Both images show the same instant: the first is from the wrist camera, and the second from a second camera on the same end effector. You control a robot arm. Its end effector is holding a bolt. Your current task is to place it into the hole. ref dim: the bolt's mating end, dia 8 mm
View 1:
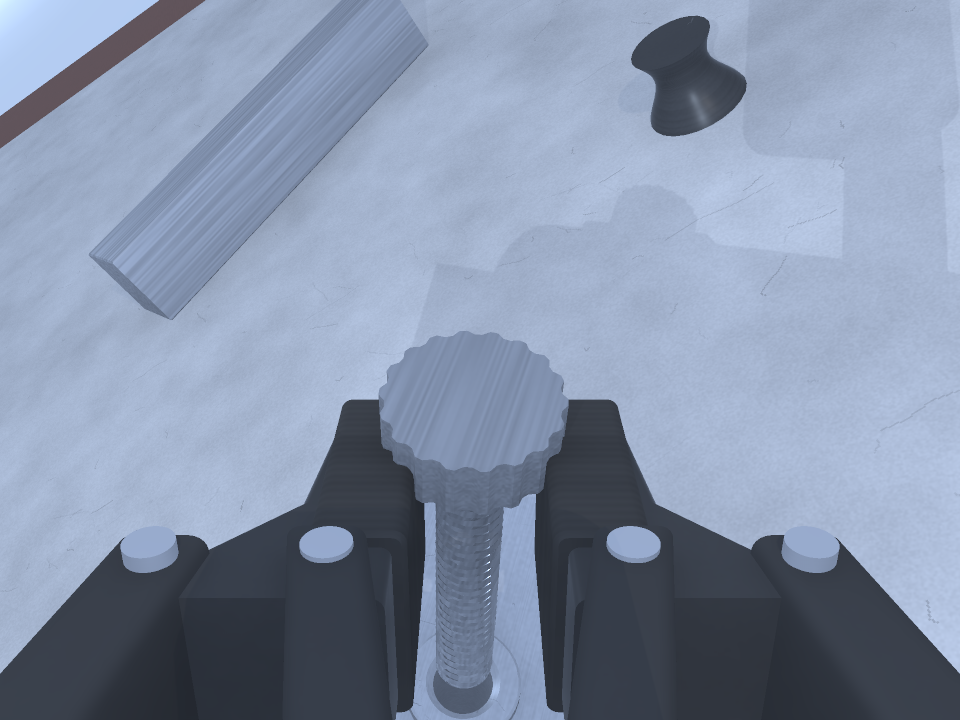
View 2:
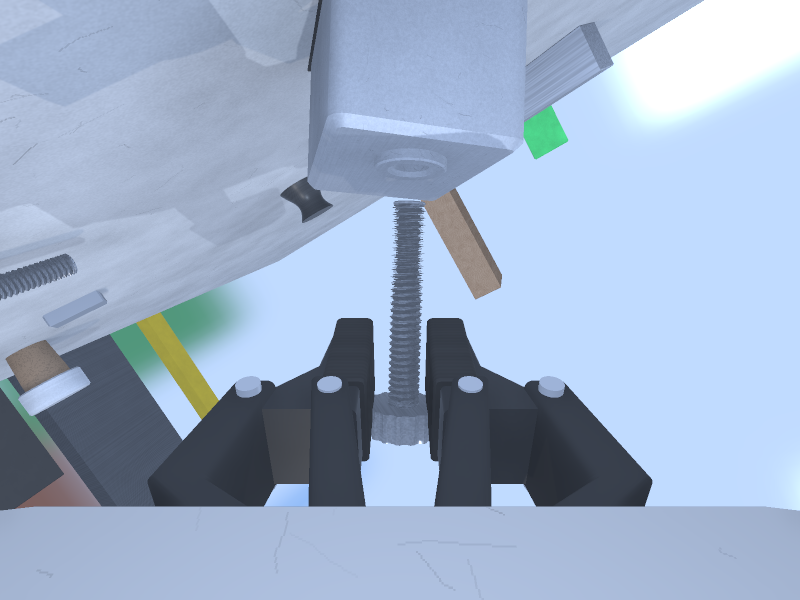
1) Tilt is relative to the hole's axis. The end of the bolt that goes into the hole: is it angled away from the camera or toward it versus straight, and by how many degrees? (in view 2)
Toward the camera, 7°
